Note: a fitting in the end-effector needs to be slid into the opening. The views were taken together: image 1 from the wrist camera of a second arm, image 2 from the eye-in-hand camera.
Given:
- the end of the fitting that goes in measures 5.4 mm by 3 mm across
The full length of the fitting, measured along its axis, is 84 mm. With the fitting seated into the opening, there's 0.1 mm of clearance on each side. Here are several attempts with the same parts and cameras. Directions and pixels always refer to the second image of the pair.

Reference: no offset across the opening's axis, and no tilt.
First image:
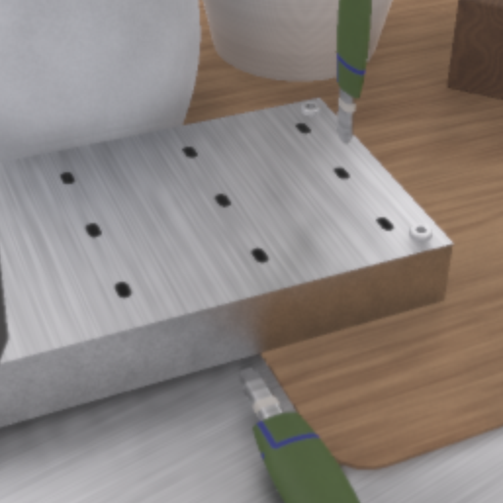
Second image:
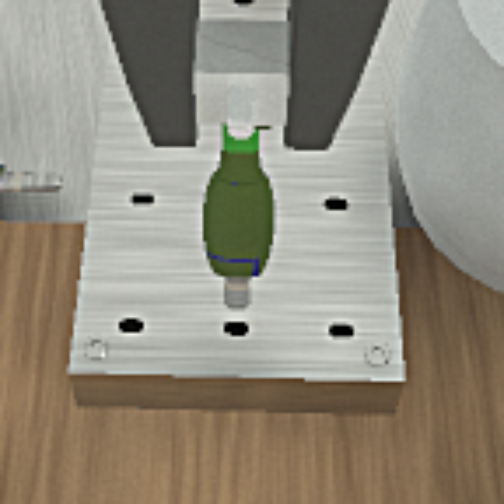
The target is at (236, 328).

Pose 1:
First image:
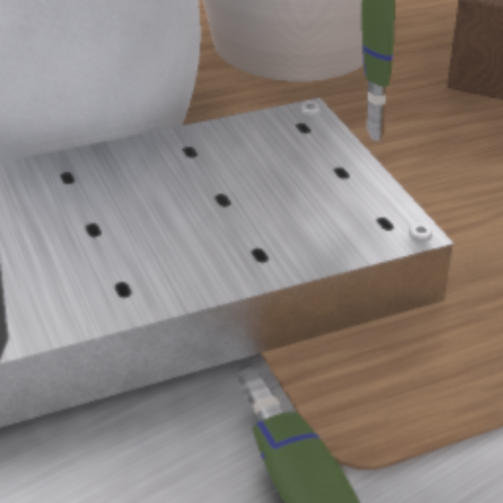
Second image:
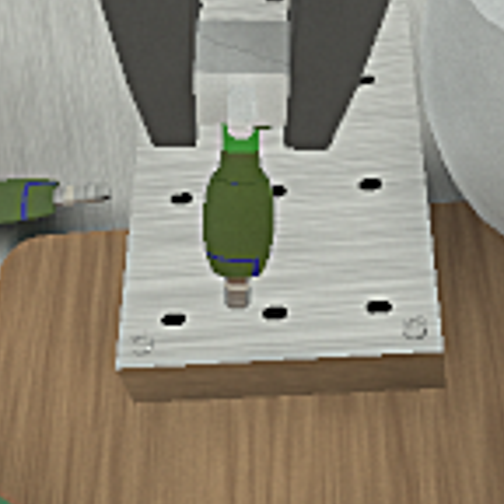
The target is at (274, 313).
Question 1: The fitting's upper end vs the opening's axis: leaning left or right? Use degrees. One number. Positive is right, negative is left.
9
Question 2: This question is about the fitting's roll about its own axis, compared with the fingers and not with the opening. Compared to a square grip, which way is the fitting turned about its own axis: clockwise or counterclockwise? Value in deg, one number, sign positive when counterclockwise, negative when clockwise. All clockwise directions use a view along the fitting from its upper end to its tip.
0
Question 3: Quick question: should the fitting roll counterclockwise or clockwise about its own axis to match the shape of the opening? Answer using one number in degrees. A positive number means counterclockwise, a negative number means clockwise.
0
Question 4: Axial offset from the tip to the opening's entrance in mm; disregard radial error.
13 mm
